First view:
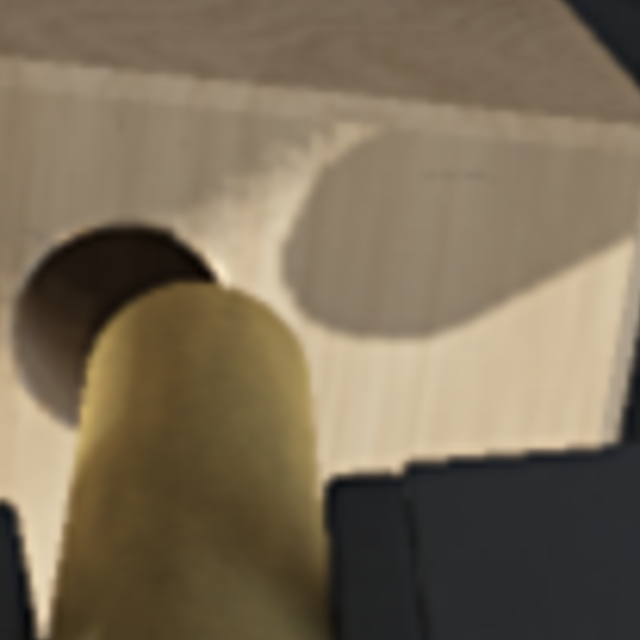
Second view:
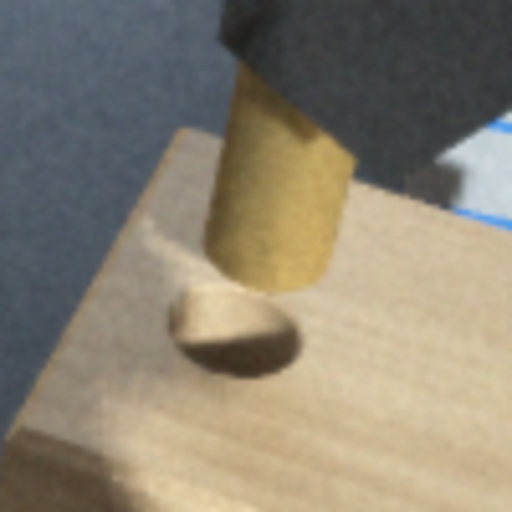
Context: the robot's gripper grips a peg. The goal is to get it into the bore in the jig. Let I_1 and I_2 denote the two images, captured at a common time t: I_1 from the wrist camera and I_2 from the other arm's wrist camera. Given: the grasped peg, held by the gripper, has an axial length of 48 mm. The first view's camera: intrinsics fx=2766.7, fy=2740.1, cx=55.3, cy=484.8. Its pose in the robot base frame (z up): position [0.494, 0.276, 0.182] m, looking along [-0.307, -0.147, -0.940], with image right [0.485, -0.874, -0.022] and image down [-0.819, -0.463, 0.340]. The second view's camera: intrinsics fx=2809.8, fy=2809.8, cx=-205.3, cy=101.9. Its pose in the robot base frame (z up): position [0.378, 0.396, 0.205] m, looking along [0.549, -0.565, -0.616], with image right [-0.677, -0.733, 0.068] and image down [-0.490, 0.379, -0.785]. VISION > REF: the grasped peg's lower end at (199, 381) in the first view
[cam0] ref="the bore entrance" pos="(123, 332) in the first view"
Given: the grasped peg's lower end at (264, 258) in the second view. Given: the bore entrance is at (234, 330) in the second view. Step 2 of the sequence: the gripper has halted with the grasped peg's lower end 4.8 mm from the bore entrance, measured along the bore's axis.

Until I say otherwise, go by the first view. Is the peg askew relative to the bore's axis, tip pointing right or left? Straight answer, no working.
Right
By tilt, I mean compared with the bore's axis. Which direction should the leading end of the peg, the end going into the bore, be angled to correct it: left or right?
left
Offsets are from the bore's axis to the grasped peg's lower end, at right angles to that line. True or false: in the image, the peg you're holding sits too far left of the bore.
False
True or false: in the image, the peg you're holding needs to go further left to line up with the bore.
True
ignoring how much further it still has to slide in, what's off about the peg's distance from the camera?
it's too far
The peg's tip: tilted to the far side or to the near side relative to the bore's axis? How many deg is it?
0 degrees
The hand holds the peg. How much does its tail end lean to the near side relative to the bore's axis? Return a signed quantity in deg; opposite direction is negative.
0
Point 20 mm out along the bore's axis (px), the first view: (124, 482)
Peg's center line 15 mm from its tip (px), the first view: (194, 501)
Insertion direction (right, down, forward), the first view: [0.02, -0.34, 0.94]
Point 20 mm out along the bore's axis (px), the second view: (281, 123)
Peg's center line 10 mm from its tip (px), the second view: (287, 159)
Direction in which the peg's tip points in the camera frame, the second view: [-0.06, 0.76, 0.65]
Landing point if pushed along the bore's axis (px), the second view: (253, 305)
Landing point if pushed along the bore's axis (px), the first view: (196, 349)
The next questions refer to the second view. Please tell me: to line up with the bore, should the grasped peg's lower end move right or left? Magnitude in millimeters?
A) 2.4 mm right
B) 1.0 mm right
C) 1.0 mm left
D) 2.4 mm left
C
